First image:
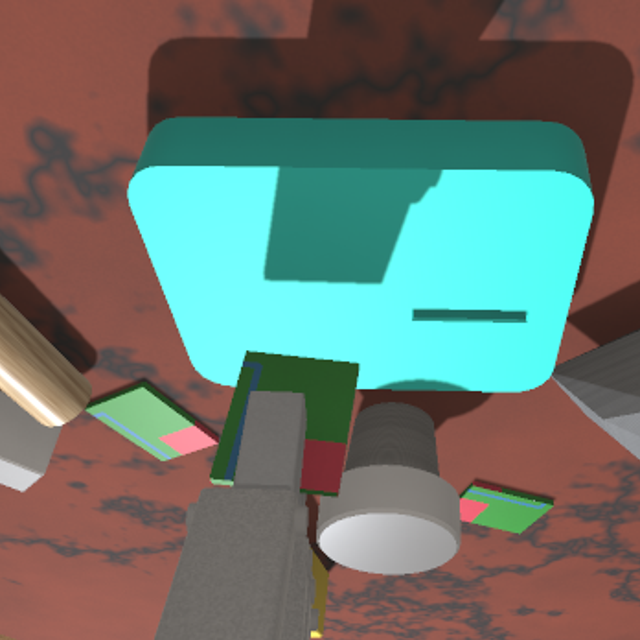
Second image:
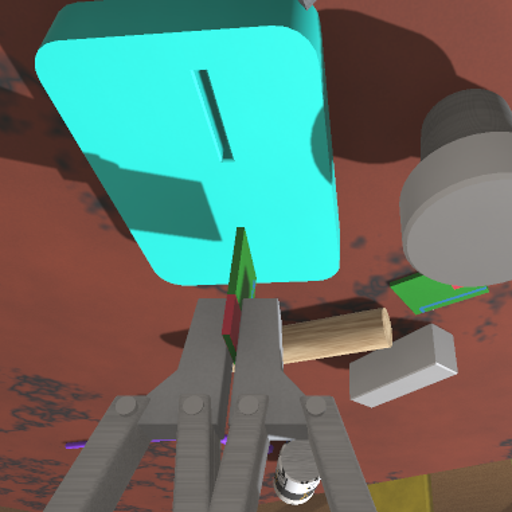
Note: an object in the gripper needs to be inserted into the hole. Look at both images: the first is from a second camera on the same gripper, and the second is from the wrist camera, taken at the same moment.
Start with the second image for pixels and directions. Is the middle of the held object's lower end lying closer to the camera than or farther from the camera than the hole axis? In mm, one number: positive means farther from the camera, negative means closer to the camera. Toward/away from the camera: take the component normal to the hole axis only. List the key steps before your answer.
The second image: leading end at (247, 253), hole at (214, 119)
The first image: leading end at (303, 359), hole at (470, 315)
Let g be the gap along the axis, d the offset away from the second image's camera, and s the offset to the right in the second image
s ≈ 13.5 mm
In the second image it looks 32.3 mm out along the axis: 0.63 g + 0.78 d - 0.06 s = 32.3
In the first image it looks 7.7 mm out along the axis: 0.72 g - 0.29 d + 0.63 s = 7.7
Solving: g = 12.1 mm, d = 32.7 mm
Answer: 32.7
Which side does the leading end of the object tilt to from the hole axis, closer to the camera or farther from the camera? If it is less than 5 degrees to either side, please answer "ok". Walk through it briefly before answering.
Leading end at (247, 253)
30 mm back along its center line: (235, 348)
If it were straight, that would be at (236, 345)
The difference has a component of 3.3 px farther from the camera
At about 1.88 px/mm, that's 3.3 / 1.88 = 1.8 mm
Its rear end leans asin(1.8 / 30) = 3° that way, so its leading end points closer to the camera
Answer: ok
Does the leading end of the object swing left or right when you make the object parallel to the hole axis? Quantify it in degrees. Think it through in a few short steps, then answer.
Leading end at (247, 253)
30 mm back along its center line: (235, 348)
If it were straight, that would be at (236, 345)
The difference has a component of 0.1 px left
At about 3.97 px/mm, that's 0.1 / 3.97 = 0.0 mm
Its rear end leans asin(0.0 / 30) = 0° that way
Answer: 0 degrees
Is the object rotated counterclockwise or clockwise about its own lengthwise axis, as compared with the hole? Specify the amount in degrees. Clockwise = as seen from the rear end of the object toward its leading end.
Clockwise, 4 degrees
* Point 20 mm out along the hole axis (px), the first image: (471, 387)
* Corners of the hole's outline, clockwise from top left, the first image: (413, 310), (527, 312), (525, 321), (413, 319)
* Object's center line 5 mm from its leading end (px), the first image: (299, 377)
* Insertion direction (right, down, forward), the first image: [0.03, -0.83, 0.56]
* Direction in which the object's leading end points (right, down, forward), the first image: [0.08, -0.81, 0.58]
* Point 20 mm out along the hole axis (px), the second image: (202, 178)
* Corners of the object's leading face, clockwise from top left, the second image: (236, 226), (244, 226), (256, 277), (249, 277)
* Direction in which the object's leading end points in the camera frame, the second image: [0.03, -0.88, 0.48]
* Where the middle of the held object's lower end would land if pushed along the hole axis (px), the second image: (251, 221)
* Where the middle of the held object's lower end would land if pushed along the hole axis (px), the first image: (309, 317)
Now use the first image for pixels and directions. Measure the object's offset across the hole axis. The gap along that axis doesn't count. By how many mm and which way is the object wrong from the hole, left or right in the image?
35.3 mm left
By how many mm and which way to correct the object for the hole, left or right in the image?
35.3 mm right
